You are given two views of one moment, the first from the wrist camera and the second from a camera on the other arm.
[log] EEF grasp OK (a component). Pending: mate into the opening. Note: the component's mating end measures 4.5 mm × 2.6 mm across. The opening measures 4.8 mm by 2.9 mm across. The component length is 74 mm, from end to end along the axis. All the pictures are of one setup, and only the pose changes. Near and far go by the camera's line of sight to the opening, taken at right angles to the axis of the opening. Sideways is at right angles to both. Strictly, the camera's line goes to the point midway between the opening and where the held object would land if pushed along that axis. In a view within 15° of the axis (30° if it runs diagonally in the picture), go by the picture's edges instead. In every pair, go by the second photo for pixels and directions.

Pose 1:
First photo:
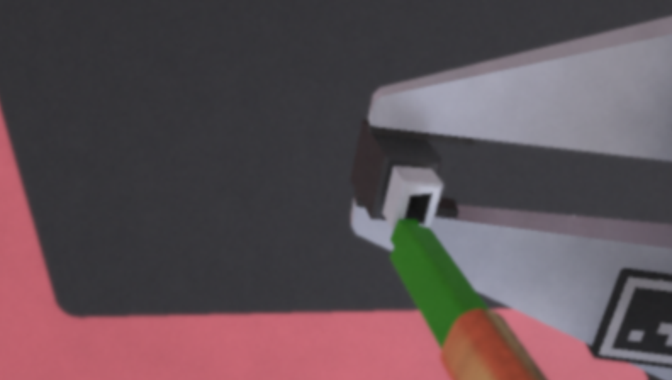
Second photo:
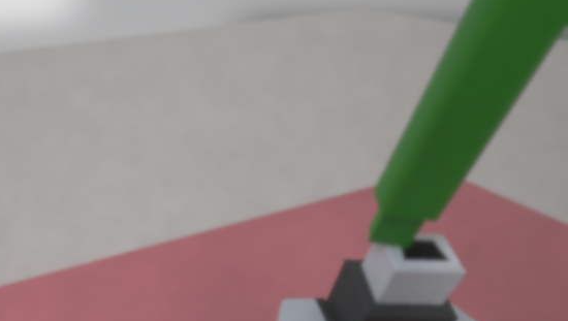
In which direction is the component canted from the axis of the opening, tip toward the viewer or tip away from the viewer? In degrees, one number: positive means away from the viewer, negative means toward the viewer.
-3
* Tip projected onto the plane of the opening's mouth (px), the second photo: [384, 239]
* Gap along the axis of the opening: 0.3 mm

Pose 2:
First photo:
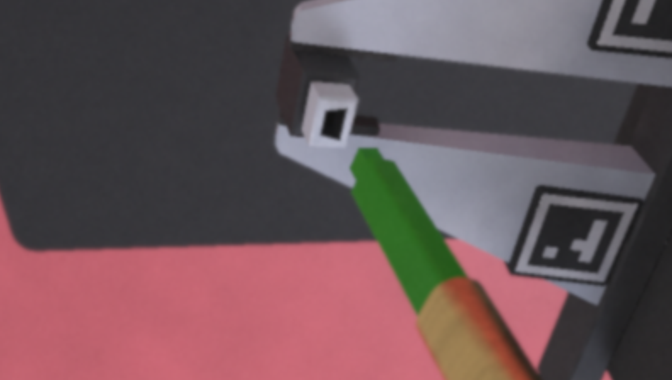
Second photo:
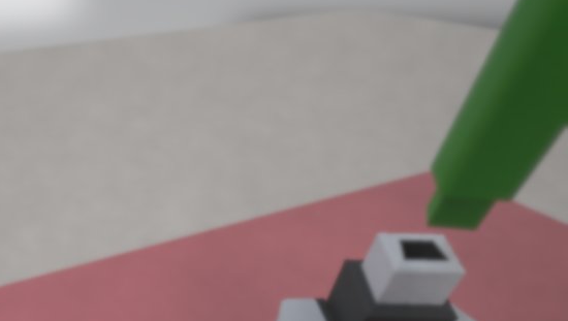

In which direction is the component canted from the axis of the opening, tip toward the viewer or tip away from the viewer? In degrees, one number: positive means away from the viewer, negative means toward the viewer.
+6
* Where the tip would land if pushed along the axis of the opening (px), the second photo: [415, 269]
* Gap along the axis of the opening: 7.8 mm

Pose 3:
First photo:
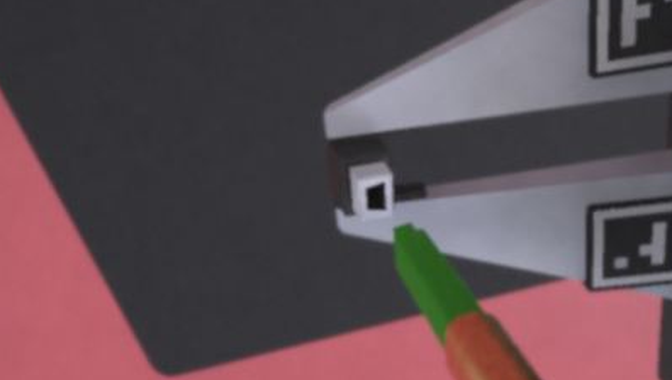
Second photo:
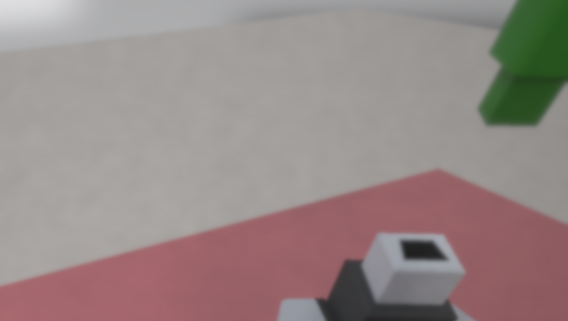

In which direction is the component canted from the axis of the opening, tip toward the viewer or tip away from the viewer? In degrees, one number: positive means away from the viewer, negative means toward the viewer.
0
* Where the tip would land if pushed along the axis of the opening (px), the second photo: [422, 250]
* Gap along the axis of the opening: 17.7 mm

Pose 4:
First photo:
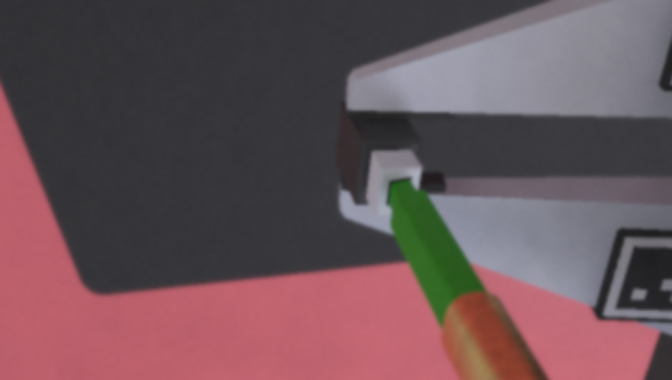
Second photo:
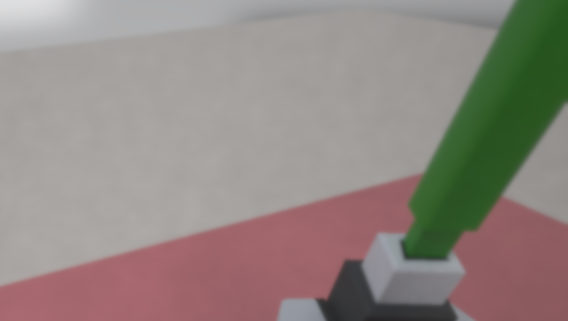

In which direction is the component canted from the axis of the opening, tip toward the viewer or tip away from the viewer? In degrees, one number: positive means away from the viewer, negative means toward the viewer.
0
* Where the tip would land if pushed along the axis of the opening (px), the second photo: [421, 250]
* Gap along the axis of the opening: 0.2 mm

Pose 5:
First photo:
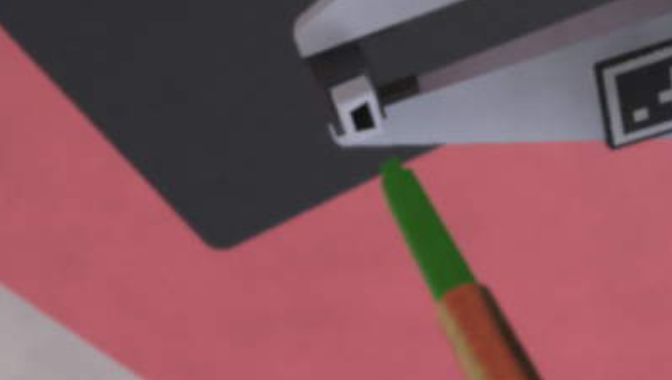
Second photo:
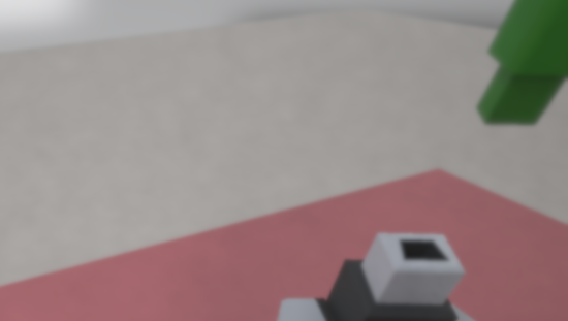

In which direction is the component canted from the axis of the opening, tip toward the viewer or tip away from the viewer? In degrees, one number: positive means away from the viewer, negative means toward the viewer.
0
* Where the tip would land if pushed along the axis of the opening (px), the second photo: [421, 249]
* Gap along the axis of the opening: 17.7 mm

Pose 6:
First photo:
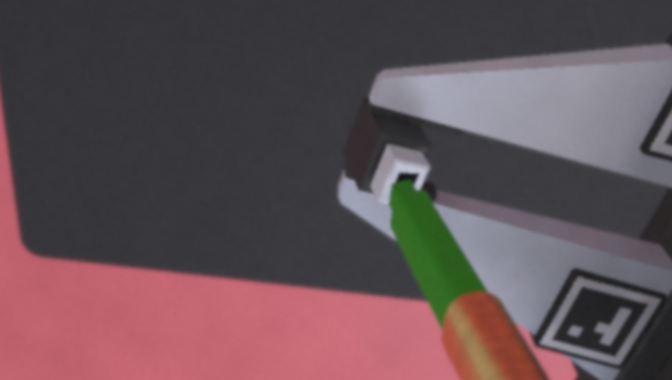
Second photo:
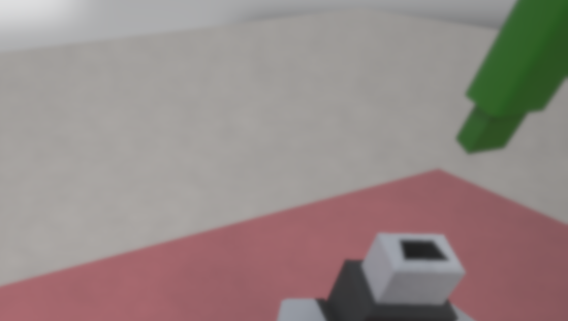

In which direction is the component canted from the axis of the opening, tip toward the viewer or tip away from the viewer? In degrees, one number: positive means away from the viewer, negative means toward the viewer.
+1
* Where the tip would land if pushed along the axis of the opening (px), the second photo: [431, 221]
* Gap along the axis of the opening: 11.4 mm
